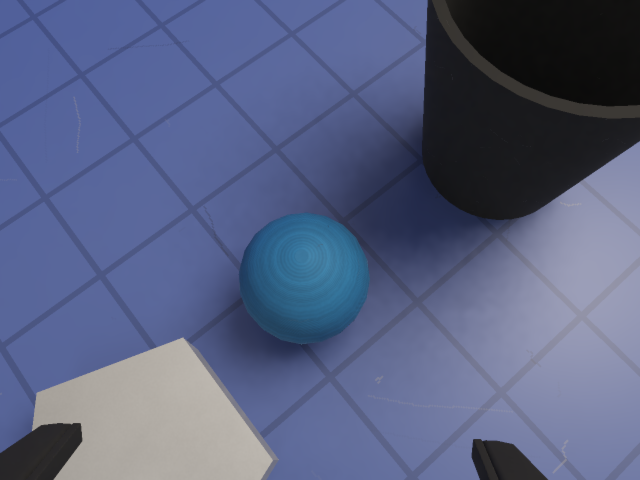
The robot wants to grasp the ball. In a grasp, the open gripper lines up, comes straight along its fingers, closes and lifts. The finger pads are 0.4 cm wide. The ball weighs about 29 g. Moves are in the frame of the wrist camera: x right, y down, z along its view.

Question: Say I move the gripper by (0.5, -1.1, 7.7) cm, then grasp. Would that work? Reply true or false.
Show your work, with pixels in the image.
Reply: Open fingertips: (194, 320) and (422, 328)
Their height above the table: 2.6 cm
Way in: clear.
The fingers overlap it by 0.7 cm from their tips.
They only catch its edge, so the first finger pushes it aside.
Answer: false

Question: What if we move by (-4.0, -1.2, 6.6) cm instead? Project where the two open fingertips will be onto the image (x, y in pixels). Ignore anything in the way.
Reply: (45, 320) and (286, 329)

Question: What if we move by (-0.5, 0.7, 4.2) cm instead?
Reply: (128, 404) and (410, 415)

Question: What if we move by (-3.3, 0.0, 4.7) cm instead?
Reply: (35, 373) and (305, 384)
